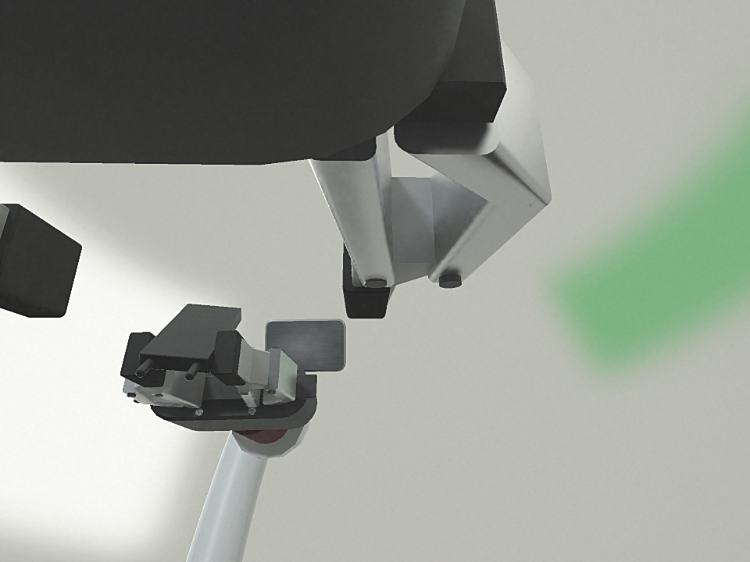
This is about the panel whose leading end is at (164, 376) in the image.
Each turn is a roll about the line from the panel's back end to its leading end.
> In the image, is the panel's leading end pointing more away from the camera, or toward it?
Toward
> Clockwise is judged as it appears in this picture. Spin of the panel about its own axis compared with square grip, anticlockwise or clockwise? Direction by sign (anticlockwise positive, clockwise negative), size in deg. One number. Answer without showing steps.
-6.6
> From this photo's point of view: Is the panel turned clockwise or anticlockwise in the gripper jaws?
Clockwise
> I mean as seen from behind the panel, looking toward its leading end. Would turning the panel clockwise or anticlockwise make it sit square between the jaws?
Clockwise
